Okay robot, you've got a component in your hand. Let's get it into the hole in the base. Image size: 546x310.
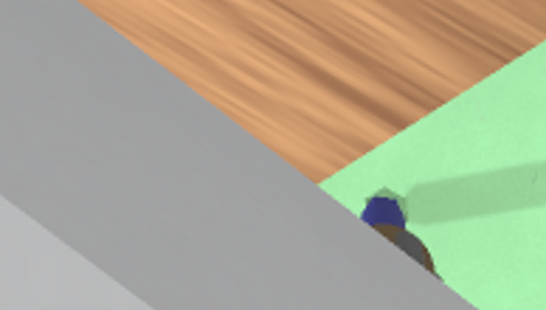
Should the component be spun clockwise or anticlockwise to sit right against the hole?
clockwise
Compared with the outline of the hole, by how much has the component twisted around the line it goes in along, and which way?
Anticlockwise, 19°.
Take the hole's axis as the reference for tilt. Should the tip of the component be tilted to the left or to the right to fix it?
The tip should be tilted to the right.
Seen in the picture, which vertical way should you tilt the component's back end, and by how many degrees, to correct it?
Up, 3°
